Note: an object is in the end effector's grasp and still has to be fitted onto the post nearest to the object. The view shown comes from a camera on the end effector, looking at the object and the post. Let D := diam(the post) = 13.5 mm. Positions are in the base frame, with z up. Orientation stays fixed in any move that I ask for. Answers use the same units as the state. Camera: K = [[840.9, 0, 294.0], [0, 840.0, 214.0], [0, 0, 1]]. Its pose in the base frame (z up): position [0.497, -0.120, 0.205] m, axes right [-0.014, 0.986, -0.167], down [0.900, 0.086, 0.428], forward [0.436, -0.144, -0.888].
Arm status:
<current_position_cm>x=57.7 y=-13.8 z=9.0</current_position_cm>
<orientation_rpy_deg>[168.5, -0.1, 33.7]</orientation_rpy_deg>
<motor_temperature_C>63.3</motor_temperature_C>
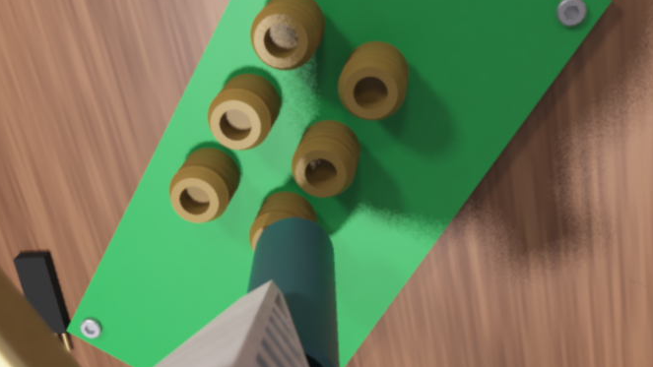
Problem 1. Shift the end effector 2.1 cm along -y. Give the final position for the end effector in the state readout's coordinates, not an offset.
x=57.7 y=-15.9 z=9.0
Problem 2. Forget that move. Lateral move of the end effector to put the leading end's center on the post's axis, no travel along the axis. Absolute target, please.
x=57.8 y=-14.3 z=9.0
